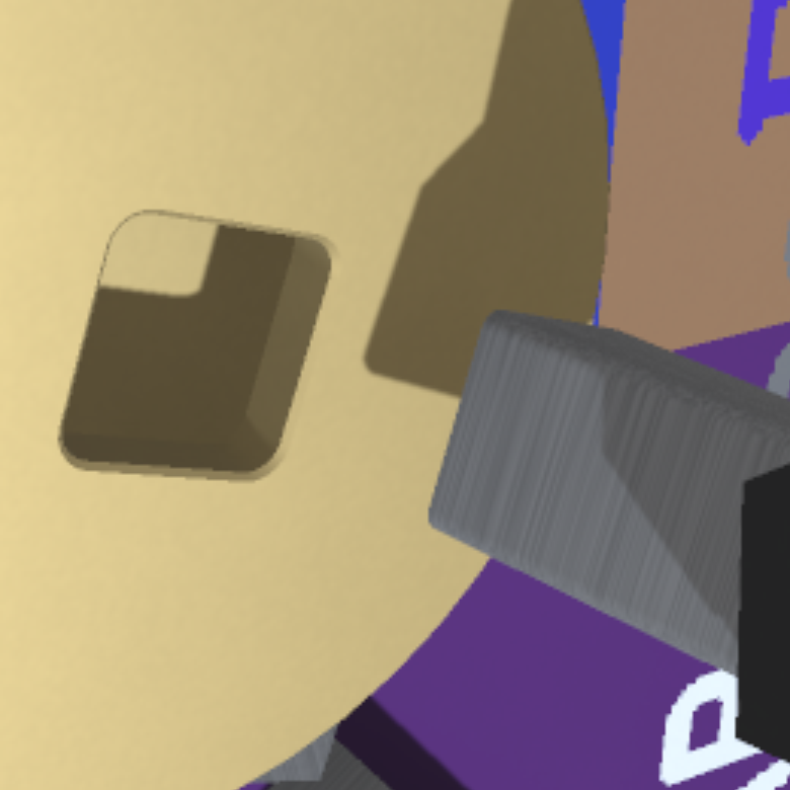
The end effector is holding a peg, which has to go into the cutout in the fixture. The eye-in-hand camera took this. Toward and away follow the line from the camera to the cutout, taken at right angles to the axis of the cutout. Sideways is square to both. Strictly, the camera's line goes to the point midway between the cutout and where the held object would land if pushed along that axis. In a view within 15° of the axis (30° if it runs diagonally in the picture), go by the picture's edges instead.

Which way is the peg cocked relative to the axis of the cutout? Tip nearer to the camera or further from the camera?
Nearer

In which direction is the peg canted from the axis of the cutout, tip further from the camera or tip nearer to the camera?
Nearer

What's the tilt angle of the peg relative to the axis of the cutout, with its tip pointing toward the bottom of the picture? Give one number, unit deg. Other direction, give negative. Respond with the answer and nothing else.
8.9

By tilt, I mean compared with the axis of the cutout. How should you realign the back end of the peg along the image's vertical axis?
Tilt it down

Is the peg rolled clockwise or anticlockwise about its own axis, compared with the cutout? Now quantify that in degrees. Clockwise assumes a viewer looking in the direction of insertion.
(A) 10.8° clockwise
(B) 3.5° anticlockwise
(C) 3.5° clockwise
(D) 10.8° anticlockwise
C

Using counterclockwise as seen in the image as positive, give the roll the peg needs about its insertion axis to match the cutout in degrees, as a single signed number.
3.5

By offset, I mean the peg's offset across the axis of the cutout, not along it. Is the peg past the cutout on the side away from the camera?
Yes

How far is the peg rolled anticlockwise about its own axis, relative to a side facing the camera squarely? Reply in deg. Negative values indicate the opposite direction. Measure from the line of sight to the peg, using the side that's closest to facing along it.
10.9
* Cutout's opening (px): (202, 351)
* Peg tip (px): (528, 427)
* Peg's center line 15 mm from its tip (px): (721, 513)
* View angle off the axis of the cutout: 37.5°
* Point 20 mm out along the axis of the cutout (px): (389, 498)
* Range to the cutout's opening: 14.5 cm

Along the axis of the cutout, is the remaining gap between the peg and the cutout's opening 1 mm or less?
No
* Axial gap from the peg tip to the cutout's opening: 0.011 m
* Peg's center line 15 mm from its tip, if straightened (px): (684, 537)
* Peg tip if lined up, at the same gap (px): (300, 428)
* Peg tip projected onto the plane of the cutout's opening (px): (427, 356)
